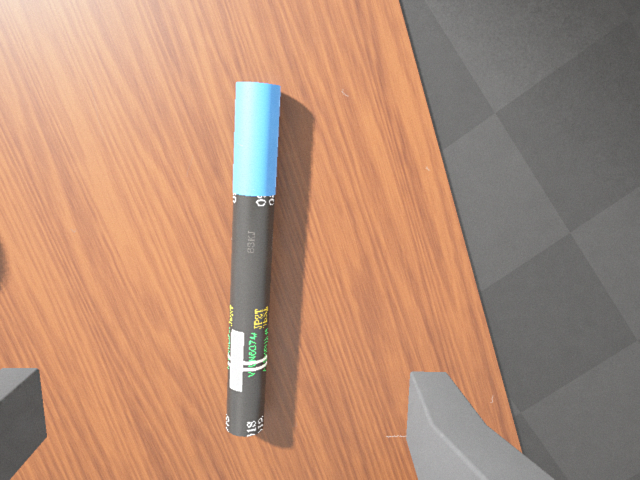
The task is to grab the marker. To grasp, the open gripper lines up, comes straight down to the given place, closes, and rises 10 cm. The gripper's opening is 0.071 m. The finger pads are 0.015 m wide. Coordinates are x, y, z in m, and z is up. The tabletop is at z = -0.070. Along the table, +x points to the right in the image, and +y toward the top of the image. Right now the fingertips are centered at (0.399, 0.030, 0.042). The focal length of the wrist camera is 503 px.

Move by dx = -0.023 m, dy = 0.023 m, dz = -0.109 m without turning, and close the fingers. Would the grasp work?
Yes.
